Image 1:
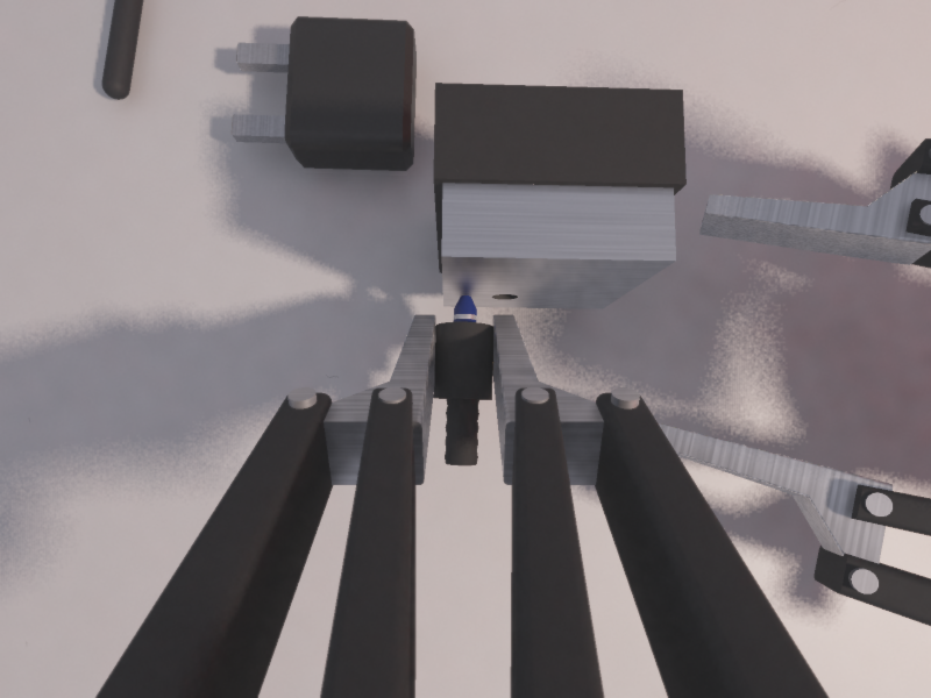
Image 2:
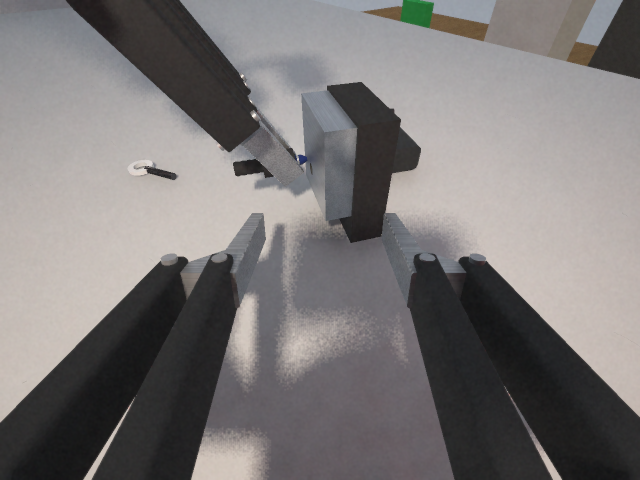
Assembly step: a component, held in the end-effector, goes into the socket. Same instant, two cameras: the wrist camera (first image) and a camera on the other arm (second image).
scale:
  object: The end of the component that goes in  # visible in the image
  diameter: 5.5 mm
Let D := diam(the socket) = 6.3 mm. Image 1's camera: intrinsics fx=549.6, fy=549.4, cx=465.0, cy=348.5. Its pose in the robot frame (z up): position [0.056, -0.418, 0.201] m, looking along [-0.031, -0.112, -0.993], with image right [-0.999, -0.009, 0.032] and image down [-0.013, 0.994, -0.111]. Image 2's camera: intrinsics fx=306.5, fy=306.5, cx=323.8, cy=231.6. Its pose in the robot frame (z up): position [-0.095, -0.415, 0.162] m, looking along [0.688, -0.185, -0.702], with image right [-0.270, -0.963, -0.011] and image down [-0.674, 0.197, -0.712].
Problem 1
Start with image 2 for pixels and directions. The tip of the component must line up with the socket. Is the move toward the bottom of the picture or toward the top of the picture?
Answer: down
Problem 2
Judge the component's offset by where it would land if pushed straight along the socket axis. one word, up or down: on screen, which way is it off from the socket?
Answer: up
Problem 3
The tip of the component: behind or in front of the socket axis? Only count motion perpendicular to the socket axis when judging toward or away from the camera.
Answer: behind
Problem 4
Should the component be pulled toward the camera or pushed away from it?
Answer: pulled
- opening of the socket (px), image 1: [504, 297]
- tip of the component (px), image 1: [465, 296]
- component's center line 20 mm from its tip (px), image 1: [463, 380]
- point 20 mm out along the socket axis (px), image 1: [504, 380]
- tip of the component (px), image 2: [306, 158]
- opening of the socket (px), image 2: [311, 168]
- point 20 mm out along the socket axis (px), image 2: [274, 175]
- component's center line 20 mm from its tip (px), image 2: [270, 164]
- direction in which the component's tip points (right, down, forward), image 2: [0.97, -0.18, 0.17]
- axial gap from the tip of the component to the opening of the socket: 0.2 mm
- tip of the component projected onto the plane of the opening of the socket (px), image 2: [307, 158]
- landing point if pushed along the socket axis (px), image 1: [465, 295]
